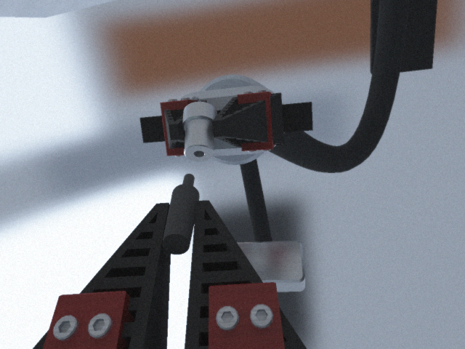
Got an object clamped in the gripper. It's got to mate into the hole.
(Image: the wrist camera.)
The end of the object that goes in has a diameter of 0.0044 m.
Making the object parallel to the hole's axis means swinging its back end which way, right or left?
Right
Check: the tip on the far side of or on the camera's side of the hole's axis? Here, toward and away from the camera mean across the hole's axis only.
Camera's side
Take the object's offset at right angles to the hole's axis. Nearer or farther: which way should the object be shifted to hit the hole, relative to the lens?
Farther
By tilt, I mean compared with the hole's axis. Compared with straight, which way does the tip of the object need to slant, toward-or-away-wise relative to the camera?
Toward the camera
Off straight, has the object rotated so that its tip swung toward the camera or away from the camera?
Away from the camera
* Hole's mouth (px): (199, 154)
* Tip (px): (189, 178)
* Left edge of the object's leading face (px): (183, 177)
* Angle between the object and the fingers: 20°
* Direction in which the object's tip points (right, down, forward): [-0.02, -0.49, 0.87]
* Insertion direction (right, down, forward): [-0.03, -0.86, 0.51]
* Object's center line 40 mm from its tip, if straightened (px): (184, 277)
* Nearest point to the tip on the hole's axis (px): (198, 180)
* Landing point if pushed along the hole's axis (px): (190, 151)
